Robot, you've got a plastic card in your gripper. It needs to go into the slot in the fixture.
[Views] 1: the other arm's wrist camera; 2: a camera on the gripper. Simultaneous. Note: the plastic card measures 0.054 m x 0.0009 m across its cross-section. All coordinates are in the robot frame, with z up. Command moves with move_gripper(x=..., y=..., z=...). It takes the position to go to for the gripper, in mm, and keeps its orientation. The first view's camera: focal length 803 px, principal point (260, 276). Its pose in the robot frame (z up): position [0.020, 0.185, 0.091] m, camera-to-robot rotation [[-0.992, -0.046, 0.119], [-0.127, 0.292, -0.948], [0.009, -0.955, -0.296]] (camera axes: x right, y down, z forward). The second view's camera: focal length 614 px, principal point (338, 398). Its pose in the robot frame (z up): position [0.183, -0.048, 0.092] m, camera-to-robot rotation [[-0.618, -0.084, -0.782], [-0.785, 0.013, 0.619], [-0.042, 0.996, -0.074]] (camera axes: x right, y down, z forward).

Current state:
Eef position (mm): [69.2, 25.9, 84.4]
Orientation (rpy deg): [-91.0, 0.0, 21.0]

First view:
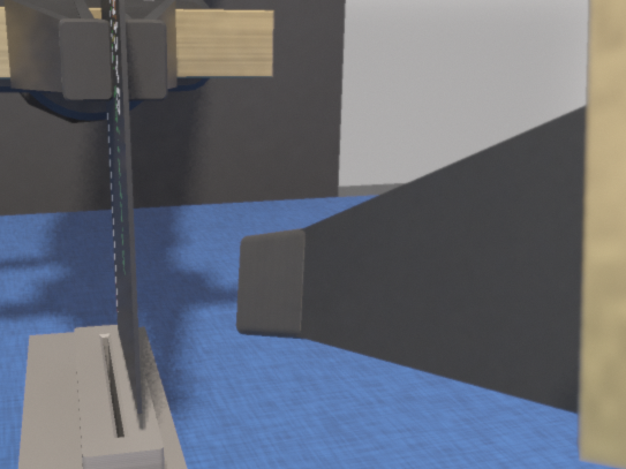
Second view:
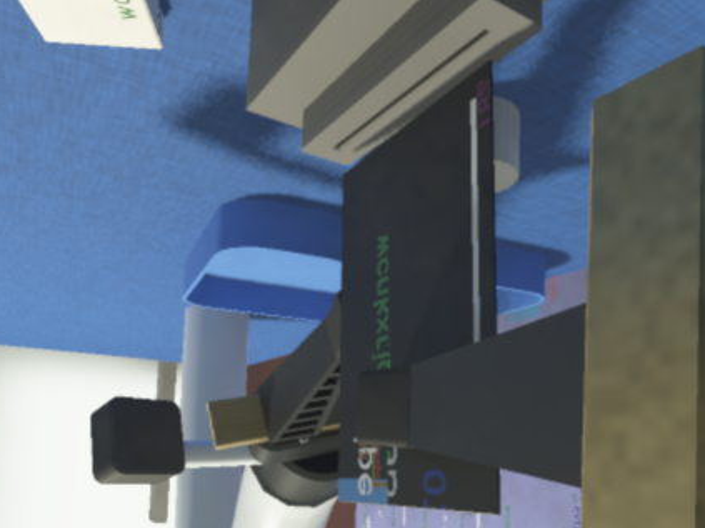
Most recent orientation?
[-91.0, 0.0, 21.0]
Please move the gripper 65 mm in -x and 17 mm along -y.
move_gripper(x=4.2, y=8.9, z=84.4)
